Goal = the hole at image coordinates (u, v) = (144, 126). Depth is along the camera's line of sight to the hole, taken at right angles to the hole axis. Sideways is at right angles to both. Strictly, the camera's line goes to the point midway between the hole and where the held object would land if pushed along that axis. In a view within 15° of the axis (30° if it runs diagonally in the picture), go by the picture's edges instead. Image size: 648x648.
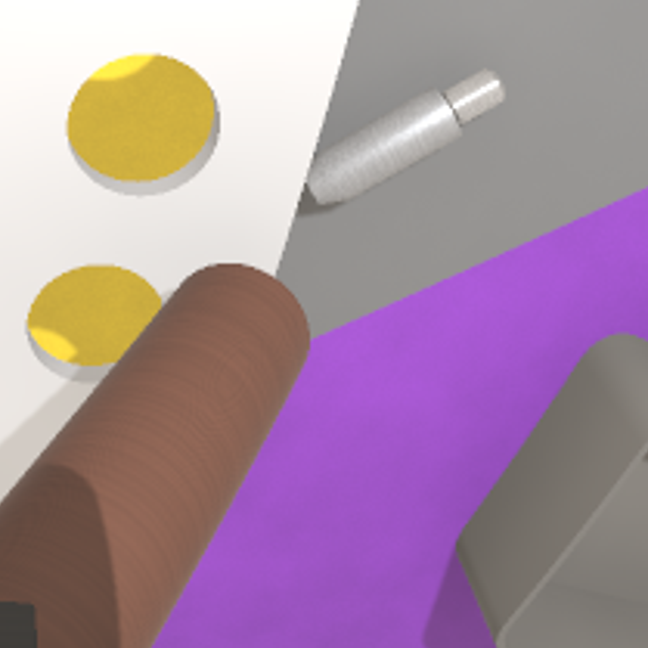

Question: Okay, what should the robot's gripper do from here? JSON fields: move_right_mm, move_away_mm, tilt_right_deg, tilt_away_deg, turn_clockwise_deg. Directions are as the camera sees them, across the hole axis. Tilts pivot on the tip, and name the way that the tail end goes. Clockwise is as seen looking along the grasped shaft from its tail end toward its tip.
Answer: {"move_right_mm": -2.9, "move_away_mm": -30.3, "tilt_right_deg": 25, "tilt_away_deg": 14, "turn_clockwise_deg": 0}

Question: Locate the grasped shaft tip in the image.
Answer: (238, 331)

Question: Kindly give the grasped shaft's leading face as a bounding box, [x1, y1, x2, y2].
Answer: [169, 262, 309, 396]

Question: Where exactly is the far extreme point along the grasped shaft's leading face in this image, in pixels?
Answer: (252, 396)

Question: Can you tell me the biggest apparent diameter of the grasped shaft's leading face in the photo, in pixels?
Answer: 148

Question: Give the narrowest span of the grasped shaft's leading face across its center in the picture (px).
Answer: 125

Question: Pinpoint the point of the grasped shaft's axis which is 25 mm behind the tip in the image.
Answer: (185, 411)

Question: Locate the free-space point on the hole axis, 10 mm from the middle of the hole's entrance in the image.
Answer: (153, 152)

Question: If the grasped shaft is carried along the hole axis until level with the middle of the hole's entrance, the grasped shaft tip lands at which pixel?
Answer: (218, 277)
